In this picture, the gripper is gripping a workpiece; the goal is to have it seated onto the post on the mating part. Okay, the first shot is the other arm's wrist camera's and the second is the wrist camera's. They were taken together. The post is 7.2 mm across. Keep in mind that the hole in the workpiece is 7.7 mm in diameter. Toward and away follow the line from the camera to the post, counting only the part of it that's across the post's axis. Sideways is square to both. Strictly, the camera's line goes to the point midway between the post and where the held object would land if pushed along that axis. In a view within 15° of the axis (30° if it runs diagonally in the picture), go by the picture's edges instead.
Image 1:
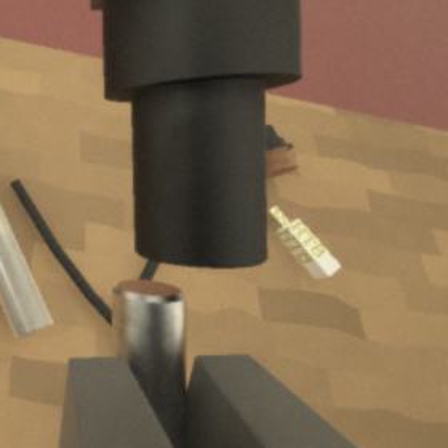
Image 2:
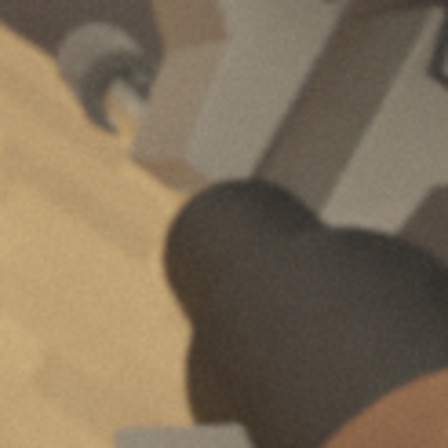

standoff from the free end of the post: 3.3 mm
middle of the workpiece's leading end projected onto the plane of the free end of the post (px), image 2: (227, 237)
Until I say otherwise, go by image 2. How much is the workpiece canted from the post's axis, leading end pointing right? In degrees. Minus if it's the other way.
-1
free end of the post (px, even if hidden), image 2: (277, 275)
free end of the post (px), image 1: (147, 287)
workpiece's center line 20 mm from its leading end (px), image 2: (353, 394)
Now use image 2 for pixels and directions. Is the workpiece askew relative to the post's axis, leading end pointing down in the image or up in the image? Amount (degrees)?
up, 1°
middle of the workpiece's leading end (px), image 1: (196, 255)
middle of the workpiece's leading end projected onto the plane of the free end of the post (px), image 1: (196, 287)
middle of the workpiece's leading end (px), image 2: (240, 253)
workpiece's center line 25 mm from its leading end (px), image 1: (192, 17)
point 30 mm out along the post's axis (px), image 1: (147, 2)
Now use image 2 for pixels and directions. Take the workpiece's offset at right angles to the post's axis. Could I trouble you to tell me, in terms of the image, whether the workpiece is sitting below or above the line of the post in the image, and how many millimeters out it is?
Above, 3.1 mm
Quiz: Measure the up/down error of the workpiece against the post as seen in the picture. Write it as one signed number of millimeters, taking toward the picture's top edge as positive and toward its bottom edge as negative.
+3.1 mm
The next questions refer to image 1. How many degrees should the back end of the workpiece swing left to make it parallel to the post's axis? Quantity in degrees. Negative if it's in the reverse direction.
-1
